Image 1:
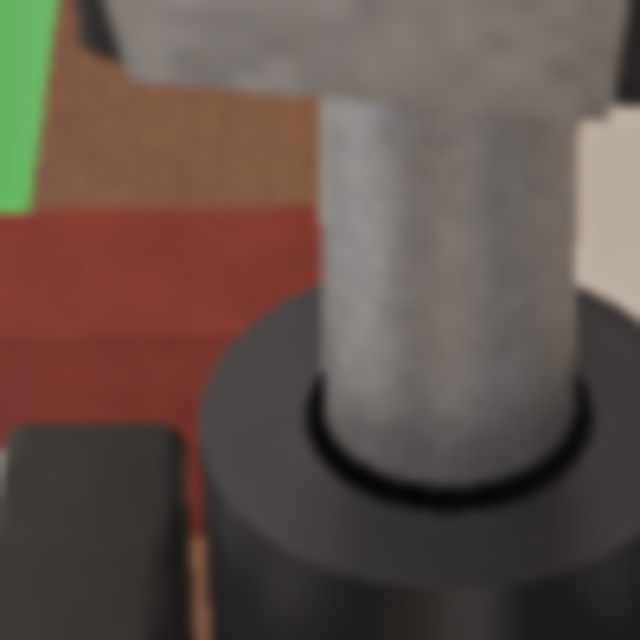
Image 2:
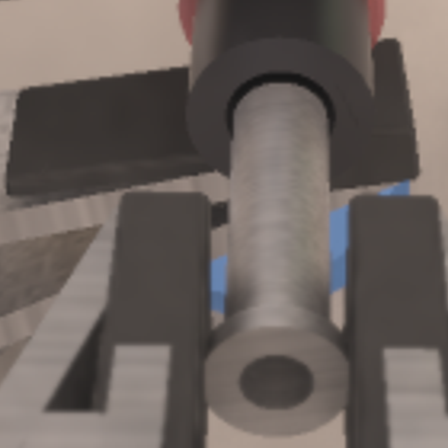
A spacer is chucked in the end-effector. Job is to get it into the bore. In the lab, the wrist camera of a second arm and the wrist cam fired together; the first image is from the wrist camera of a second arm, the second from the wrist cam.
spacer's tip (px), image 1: x=449, y=400
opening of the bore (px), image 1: x=449, y=415
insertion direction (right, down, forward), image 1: [0.00, 0.83, 0.56]
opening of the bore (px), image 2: x=280, y=116
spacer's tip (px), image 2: x=280, y=121
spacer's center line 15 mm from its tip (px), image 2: x=278, y=244
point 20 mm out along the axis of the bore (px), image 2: x=278, y=285
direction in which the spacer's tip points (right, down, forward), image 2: [0.00, -0.56, 0.83]
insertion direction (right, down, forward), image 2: [0.00, -0.56, 0.83]
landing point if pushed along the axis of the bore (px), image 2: x=280, y=116
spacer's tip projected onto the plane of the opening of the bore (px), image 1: x=449, y=415
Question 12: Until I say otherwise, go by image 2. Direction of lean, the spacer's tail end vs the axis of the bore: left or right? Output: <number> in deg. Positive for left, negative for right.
0.0
